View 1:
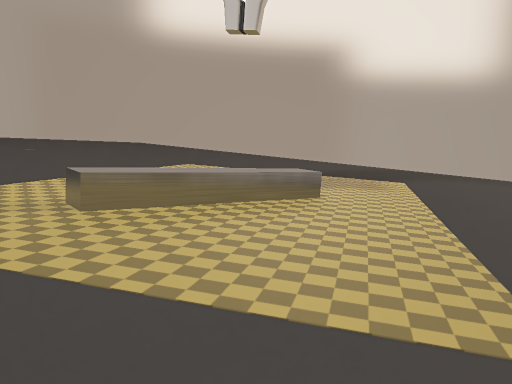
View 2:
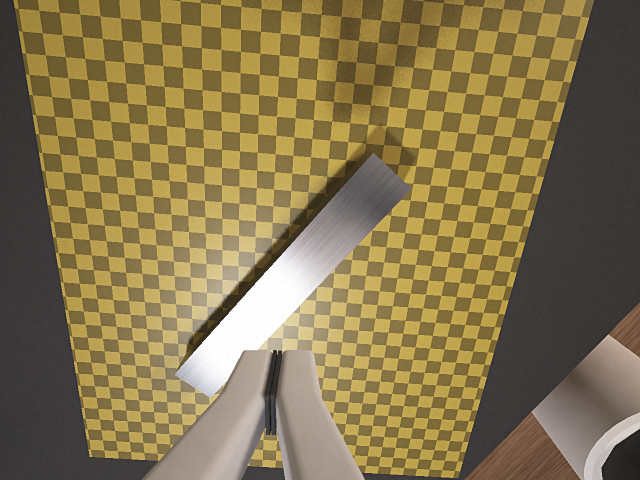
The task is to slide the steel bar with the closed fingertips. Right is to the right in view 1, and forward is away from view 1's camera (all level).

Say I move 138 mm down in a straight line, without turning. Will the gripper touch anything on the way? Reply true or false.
true
